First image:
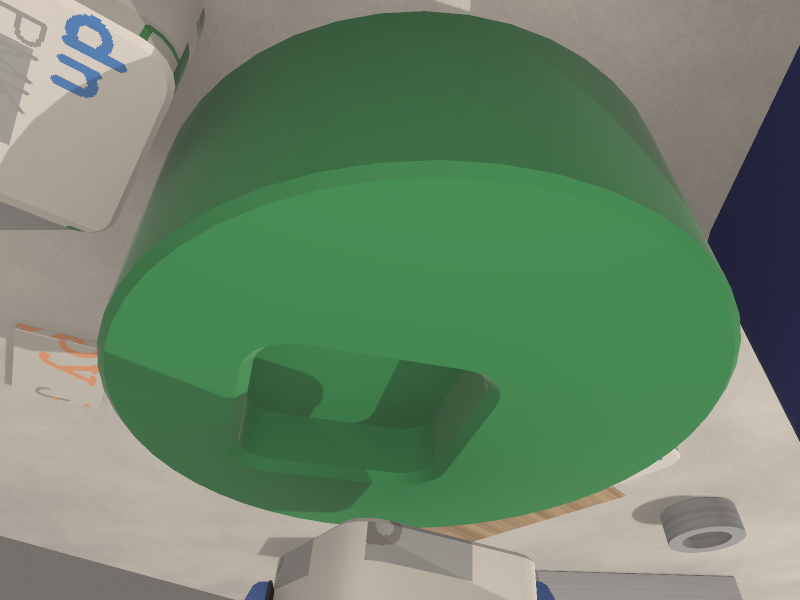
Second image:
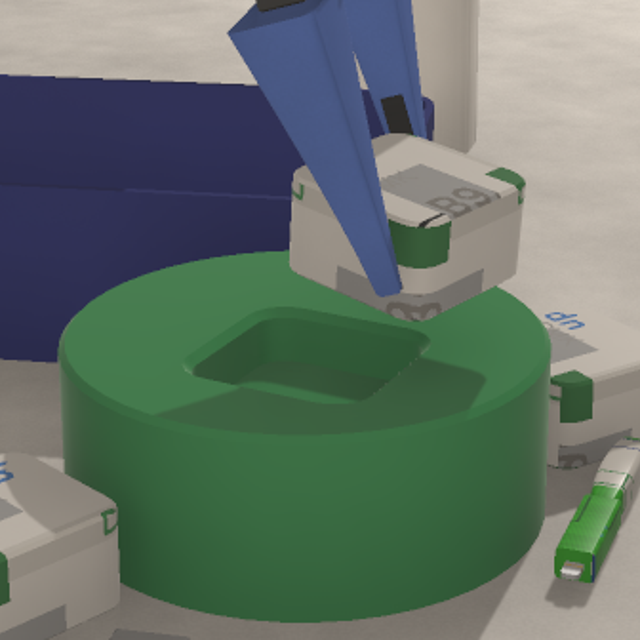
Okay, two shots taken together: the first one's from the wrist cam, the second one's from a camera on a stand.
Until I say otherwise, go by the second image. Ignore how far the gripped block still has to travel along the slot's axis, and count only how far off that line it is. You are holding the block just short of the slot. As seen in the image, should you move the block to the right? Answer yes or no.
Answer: No

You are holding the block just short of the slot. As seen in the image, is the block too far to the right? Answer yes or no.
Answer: Yes

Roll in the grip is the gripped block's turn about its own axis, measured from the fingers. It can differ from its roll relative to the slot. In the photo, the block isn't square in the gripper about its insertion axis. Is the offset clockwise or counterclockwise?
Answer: Clockwise

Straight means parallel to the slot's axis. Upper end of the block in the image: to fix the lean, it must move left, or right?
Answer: left

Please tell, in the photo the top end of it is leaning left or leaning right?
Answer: right

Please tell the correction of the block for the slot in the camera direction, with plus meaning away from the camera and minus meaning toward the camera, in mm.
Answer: -5 mm

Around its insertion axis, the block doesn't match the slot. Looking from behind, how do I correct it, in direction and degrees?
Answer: Counter-clockwise by 14.1°

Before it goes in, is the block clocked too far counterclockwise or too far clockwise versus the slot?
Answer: clockwise

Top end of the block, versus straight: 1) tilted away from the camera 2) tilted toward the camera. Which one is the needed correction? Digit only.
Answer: 1
